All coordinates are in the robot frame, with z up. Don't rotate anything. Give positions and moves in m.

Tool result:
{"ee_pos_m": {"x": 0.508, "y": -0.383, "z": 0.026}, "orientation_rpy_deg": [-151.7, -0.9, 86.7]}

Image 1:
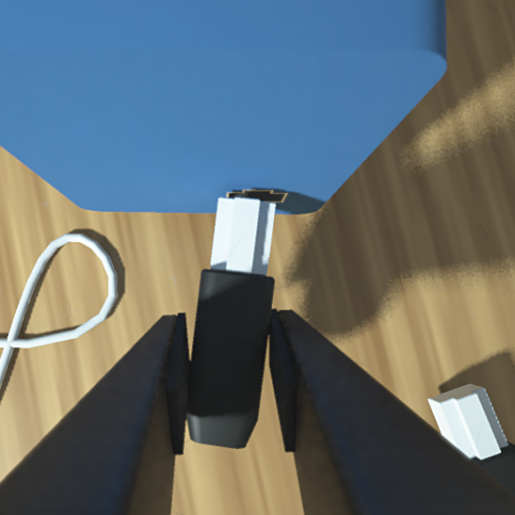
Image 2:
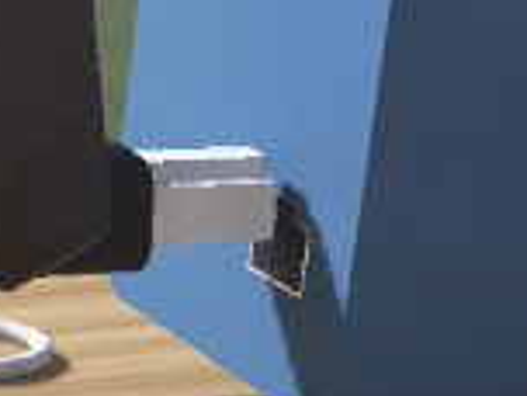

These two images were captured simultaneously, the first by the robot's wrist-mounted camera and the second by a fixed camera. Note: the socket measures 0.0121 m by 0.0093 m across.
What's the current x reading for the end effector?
0.508

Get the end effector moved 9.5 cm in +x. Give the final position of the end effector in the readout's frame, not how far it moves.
{"x": 0.603, "y": -0.383, "z": 0.026}
